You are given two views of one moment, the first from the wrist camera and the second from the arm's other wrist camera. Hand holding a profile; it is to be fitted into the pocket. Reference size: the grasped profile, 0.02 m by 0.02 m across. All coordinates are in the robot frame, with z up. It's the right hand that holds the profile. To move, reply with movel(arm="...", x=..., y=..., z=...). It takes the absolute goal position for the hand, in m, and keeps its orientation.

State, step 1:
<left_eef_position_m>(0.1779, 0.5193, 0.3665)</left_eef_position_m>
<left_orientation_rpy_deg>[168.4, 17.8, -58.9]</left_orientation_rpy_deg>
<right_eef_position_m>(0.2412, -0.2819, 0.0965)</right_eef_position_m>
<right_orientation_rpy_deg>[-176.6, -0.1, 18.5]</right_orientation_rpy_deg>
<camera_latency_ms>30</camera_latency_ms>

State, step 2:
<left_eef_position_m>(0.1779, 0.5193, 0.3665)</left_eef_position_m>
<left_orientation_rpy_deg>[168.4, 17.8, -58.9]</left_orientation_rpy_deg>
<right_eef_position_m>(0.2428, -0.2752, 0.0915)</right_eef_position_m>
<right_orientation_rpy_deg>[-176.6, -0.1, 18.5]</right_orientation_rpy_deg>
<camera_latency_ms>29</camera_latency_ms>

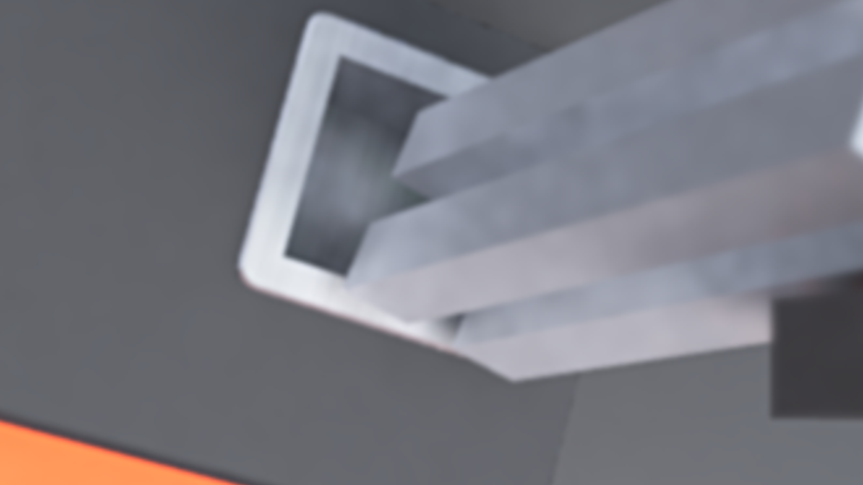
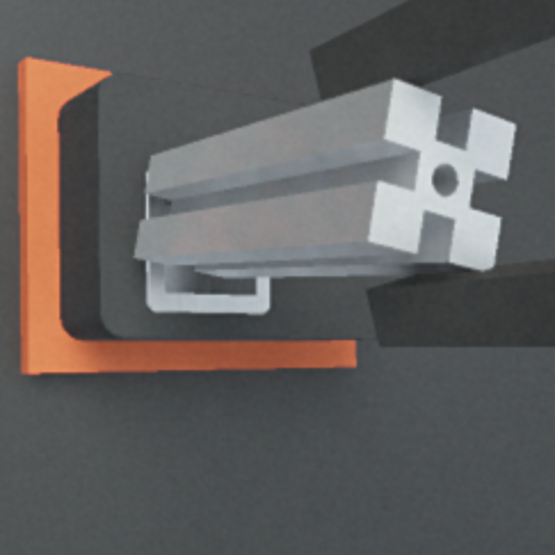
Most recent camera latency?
29 ms
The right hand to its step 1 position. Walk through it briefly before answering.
Now at (0.2428, -0.2752, 0.0915)
Move by (-0.0016, -0.0067, 0.0050)
x: 0.2428 - 0.0016 = 0.2412
y: -0.2752 - 0.0067 = -0.2819
z: 0.0915 + 0.0050 = 0.0965
Final answer: movel(arm="right", x=0.2412, y=-0.2819, z=0.0965)
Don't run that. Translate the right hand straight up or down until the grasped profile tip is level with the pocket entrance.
movel(arm="right", x=0.2428, y=-0.2752, z=0.0888)
